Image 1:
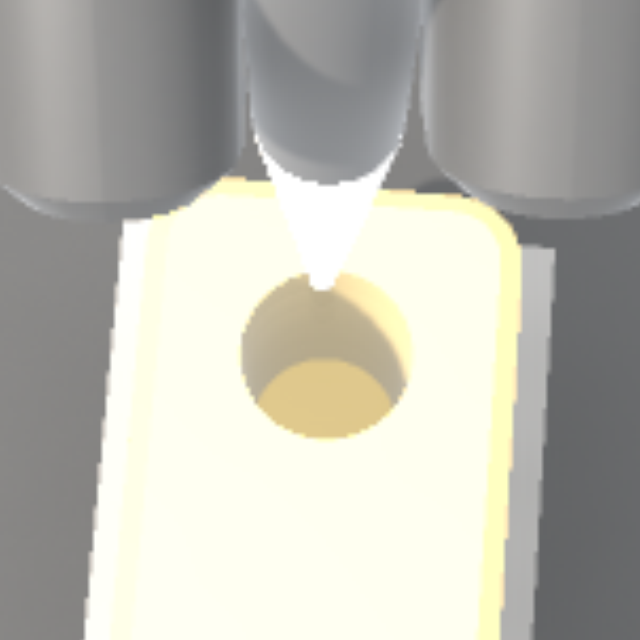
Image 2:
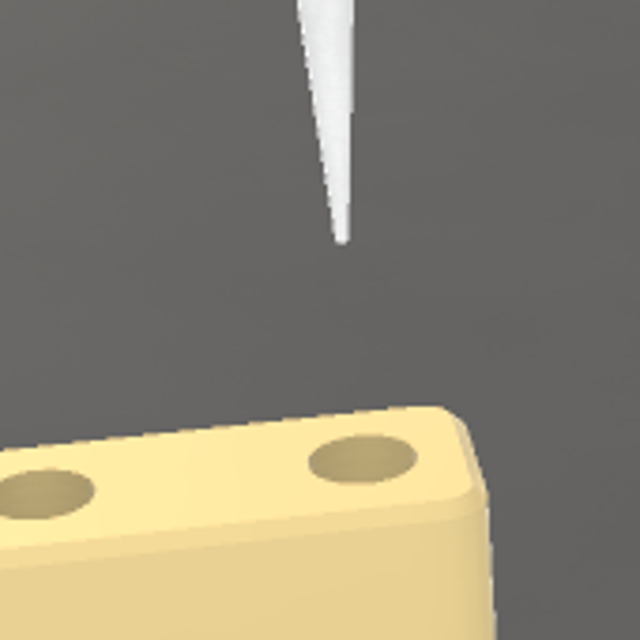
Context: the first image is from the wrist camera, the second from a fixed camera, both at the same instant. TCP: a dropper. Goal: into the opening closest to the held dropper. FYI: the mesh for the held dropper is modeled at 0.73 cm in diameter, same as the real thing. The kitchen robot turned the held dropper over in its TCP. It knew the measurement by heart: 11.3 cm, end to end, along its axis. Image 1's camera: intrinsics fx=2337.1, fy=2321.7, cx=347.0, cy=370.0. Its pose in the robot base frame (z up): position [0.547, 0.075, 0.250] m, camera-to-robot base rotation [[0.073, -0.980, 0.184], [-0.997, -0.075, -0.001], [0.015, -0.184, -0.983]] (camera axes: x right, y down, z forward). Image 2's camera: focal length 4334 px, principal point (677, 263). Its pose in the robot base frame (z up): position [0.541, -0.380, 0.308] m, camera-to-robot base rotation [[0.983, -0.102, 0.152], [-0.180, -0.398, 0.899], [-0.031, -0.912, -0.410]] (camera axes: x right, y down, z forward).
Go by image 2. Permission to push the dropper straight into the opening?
Yes. It's lined up and straight, so guide it straight in.
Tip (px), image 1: (322, 278)
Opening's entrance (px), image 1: (326, 354)
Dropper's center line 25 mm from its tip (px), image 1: (326, 174)
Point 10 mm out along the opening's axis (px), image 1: (327, 327)
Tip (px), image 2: (342, 239)
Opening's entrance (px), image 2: (362, 459)
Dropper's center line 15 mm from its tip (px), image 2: (333, 119)
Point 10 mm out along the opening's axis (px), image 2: (357, 382)
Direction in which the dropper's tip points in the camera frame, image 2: [0.03, 0.91, 0.41]
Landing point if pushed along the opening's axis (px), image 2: (357, 458)
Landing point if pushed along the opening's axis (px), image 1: (321, 362)
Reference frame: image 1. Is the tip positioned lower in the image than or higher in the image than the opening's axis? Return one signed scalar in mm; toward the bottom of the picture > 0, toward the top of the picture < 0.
0.6
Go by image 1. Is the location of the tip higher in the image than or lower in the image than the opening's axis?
Lower
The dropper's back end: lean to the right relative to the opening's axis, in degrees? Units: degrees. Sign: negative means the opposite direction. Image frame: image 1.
0
